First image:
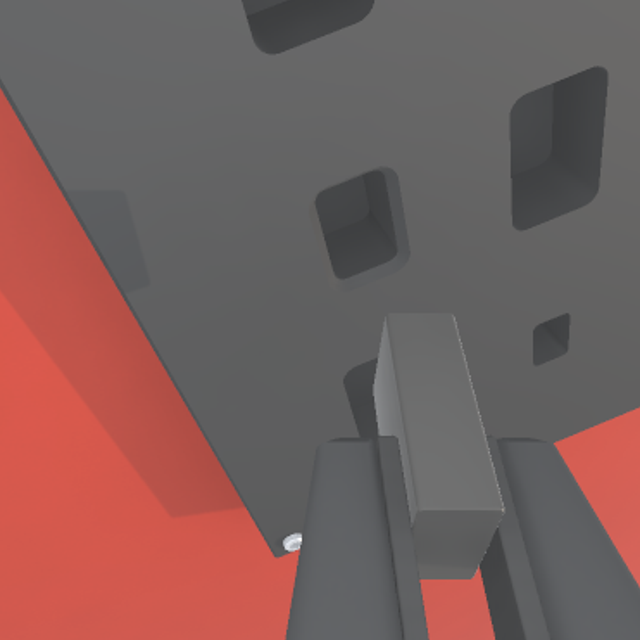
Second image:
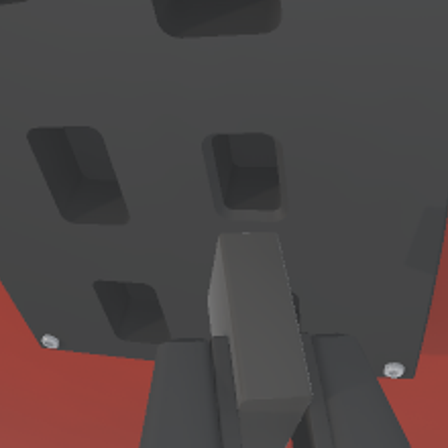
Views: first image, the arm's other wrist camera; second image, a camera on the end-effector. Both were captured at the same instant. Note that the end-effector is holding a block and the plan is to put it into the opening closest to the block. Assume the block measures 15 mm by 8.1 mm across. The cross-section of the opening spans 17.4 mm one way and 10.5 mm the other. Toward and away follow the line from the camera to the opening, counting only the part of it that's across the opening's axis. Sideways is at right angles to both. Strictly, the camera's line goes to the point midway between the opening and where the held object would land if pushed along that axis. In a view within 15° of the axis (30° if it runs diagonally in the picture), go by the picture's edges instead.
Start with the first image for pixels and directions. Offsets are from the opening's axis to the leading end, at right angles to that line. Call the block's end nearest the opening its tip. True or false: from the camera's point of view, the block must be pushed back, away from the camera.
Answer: False
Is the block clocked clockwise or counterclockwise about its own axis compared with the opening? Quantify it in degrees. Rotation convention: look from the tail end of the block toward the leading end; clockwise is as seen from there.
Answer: Clockwise, 15°
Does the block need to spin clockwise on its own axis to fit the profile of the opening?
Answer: No
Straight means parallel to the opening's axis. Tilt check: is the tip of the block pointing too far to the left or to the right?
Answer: right
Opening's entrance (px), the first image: (362, 233)
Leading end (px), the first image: (411, 354)
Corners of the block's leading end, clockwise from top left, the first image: (385, 312), (454, 312), (433, 391), (372, 391)
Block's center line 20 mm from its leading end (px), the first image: (439, 502)
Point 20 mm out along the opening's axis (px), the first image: (422, 326)
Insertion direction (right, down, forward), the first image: [-0.28, -0.62, 0.73]
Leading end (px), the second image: (240, 268)
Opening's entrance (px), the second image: (246, 179)
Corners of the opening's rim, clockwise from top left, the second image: (208, 139), (272, 139), (281, 216), (223, 215)
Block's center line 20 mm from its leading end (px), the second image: (260, 393)
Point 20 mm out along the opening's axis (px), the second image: (227, 273)
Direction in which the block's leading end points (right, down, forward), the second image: [0.00, -0.69, 0.72]
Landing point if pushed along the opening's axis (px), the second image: (259, 167)
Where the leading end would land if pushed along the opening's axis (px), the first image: (349, 252)
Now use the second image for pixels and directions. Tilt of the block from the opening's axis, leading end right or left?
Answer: Left
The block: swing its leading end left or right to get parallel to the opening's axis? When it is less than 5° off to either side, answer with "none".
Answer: Right
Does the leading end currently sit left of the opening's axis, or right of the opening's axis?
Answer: Right
